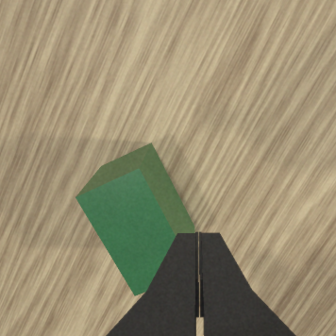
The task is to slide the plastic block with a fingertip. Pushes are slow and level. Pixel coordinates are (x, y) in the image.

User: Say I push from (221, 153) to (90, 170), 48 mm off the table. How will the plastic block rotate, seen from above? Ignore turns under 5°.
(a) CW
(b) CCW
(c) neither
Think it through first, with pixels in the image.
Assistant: In the image, it goes mostly left.
The center of mass is at (143, 214). Projected to the push's height, it's at (139, 226).
The push's line passes above the center of mass.
Pushing left, above the center of mass, turns it counterclockwise.
Answer: b
